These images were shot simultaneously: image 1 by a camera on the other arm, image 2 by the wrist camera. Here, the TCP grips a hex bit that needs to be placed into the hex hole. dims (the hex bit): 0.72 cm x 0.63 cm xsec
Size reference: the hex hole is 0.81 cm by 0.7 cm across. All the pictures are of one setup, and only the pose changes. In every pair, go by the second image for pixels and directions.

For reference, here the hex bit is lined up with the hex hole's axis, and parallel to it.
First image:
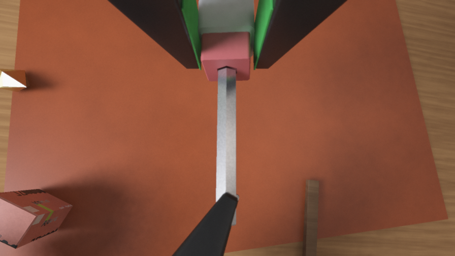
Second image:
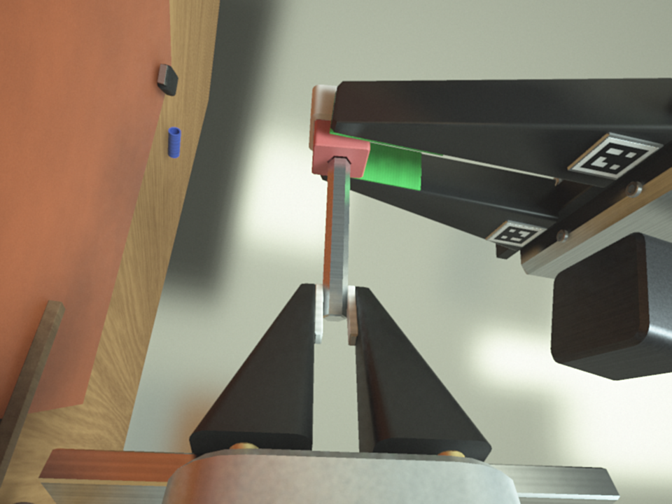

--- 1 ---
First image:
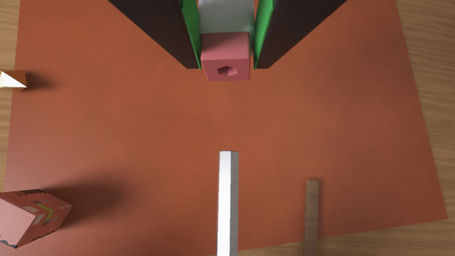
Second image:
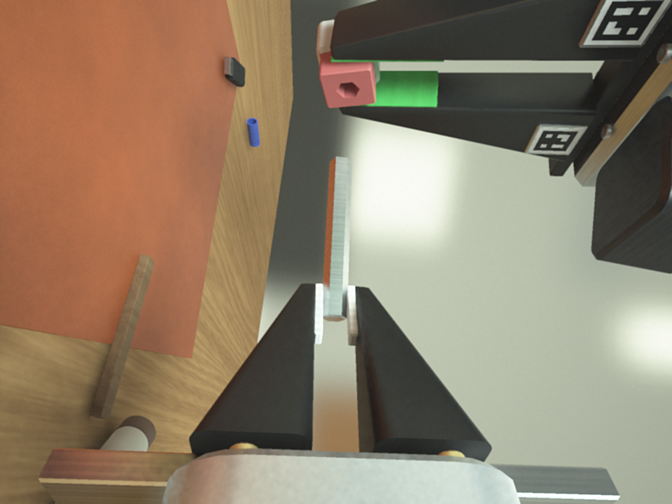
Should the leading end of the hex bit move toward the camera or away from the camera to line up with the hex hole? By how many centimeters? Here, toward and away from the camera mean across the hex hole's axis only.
0.1 cm toward
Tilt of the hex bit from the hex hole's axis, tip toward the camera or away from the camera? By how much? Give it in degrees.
1 degree away
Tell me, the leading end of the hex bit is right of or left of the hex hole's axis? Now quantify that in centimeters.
0.2 cm left
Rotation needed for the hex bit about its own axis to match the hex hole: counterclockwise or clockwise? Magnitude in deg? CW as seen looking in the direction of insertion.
16 degrees counterclockwise
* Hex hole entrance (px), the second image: (348, 90)
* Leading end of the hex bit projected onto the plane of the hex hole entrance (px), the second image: (343, 91)
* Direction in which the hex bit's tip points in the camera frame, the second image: [0.05, -0.92, 0.38]
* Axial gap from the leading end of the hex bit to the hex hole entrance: 2.9 cm

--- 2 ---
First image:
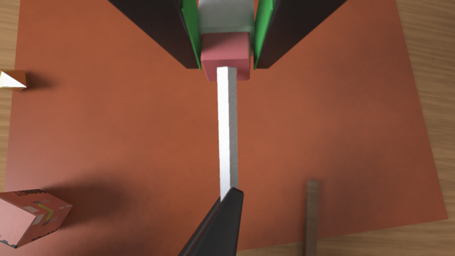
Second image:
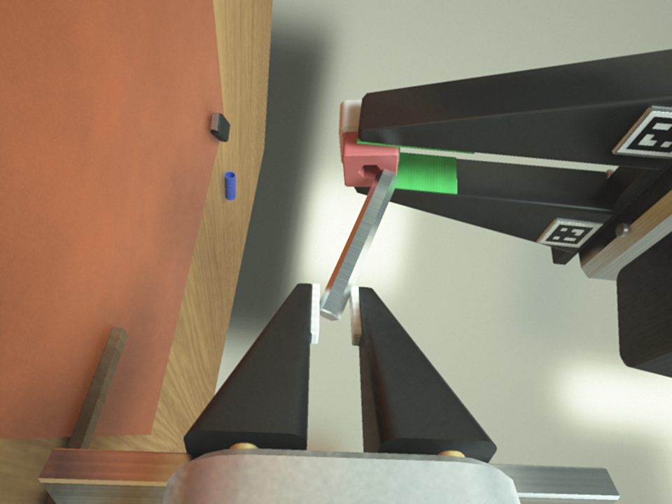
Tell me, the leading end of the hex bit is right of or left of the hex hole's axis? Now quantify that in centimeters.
0.6 cm right
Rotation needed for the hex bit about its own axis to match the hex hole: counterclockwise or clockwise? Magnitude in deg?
9 degrees counterclockwise
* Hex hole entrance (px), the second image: (370, 171)
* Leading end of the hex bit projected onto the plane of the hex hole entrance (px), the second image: (388, 171)
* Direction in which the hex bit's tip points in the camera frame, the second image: [0.38, -0.83, 0.42]
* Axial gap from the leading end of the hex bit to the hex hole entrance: 0.1 cm

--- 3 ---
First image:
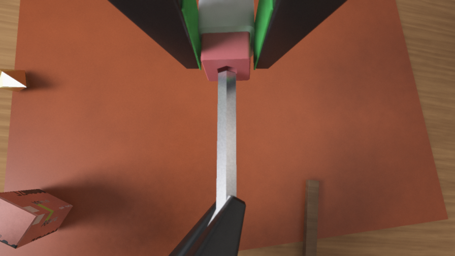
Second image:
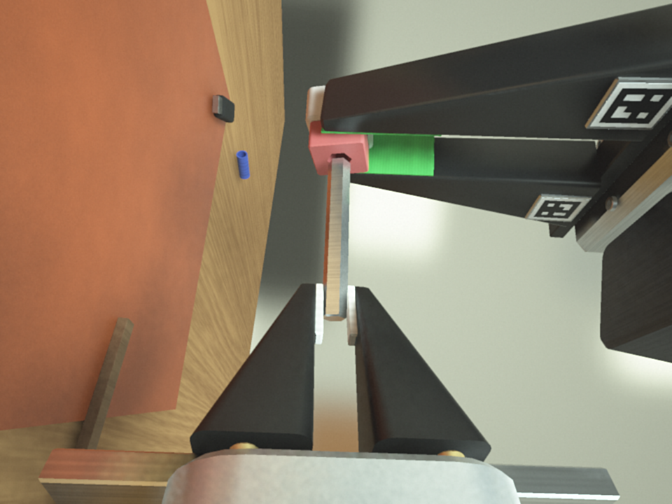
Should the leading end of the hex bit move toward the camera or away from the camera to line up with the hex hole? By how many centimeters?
0.0 cm
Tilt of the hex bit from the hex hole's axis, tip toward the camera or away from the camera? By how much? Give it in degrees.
0 degrees
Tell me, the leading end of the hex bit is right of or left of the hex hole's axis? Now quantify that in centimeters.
0.0 cm
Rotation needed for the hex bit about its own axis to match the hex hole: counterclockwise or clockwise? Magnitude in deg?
0 degrees
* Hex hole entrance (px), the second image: (339, 160)
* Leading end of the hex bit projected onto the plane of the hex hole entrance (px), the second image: (339, 160)
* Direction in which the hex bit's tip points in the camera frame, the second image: [0.03, -0.92, 0.40]
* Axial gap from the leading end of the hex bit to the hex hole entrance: 0.1 cm

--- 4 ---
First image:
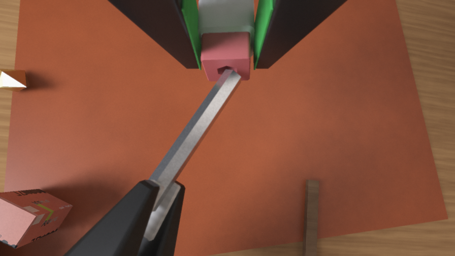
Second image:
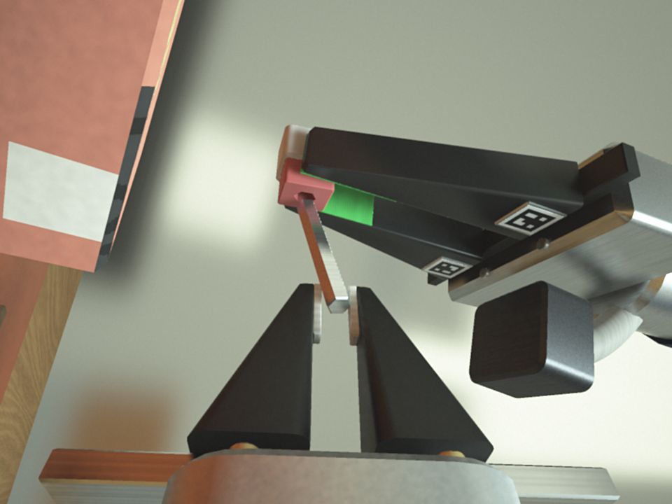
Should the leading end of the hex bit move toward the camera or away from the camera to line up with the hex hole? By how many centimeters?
0.3 cm toward
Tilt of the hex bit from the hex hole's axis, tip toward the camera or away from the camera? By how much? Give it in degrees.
29 degrees away
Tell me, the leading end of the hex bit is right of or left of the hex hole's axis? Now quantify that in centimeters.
0.1 cm right
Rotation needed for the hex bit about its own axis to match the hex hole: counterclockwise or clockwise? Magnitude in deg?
1 degree clockwise
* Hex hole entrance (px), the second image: (304, 197)
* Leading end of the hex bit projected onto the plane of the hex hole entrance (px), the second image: (306, 201)
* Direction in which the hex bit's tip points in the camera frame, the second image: [-0.22, -0.61, 0.76]
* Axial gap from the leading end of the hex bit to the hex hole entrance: 0.2 cm
